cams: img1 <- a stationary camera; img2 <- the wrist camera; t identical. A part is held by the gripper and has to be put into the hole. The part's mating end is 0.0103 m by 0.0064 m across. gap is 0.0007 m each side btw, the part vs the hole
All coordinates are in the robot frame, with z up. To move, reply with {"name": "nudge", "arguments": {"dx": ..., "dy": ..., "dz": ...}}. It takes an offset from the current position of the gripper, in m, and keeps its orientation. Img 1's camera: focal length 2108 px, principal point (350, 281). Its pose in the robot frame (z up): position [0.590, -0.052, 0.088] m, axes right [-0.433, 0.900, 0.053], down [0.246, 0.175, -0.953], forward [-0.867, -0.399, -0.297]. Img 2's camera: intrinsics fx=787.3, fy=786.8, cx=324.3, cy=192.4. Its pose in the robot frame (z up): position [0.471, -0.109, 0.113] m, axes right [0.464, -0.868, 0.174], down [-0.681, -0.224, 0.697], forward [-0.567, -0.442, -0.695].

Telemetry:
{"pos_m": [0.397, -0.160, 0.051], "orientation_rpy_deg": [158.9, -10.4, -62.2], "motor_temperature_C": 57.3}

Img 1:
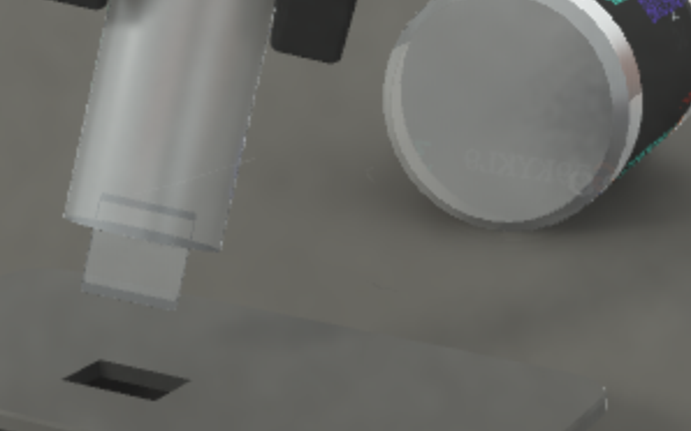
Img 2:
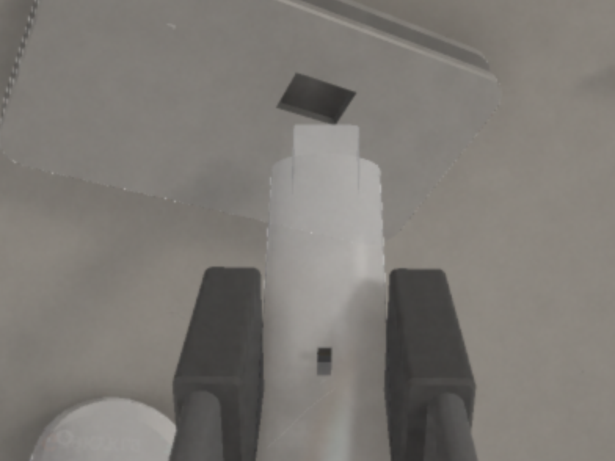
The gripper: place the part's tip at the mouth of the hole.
{"name": "nudge", "arguments": {"dx": 0.000, "dy": 0.000, "dz": -0.009}}
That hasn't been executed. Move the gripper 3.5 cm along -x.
{"name": "nudge", "arguments": {"dx": -0.035, "dy": 0.000, "dz": 0.000}}
